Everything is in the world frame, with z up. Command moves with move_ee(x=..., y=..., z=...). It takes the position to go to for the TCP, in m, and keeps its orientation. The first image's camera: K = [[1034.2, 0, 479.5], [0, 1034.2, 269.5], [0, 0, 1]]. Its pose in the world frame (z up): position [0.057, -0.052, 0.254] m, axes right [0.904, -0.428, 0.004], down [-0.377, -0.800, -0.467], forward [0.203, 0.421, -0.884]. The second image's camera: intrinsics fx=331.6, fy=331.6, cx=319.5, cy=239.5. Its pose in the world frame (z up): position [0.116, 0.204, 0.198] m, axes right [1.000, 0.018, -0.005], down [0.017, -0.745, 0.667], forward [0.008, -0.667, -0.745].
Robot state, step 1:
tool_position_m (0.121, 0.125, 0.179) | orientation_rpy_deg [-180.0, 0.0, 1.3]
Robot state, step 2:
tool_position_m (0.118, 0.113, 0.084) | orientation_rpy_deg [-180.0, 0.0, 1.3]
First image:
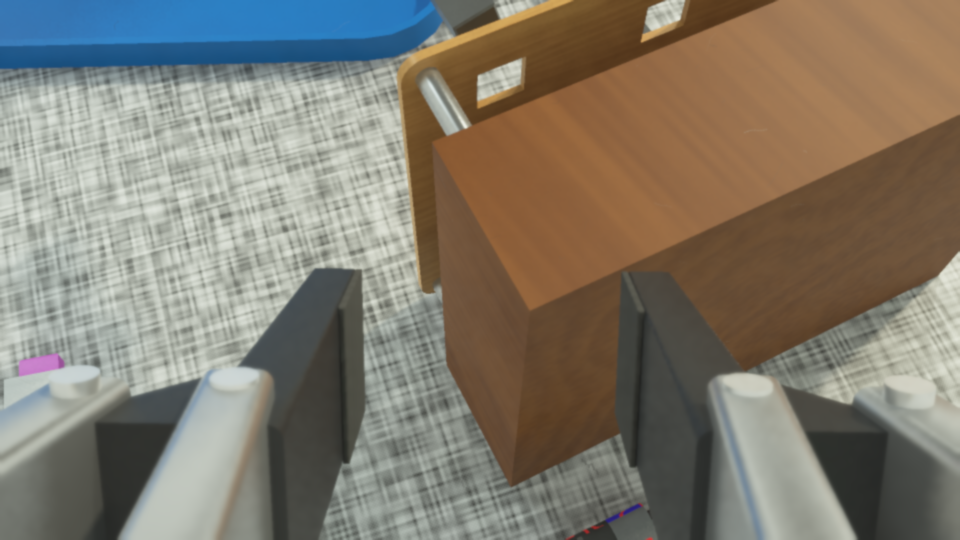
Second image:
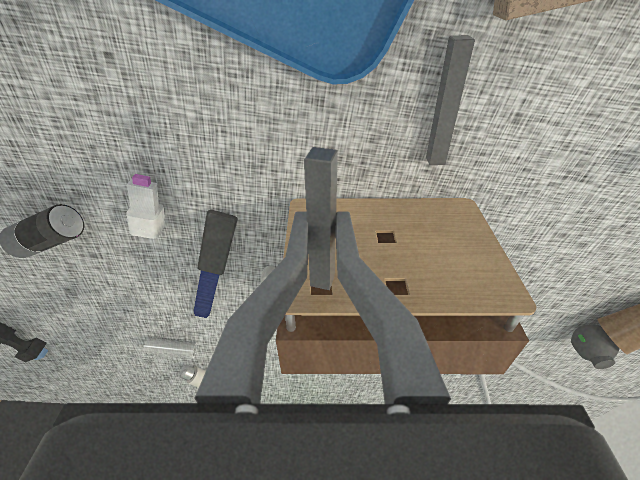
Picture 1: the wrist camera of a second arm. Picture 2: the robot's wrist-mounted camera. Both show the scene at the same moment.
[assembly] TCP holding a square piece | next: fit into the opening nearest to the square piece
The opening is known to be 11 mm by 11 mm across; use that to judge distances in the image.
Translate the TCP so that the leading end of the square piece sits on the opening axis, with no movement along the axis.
move_ee(x=0.117, y=0.113, z=0.079)
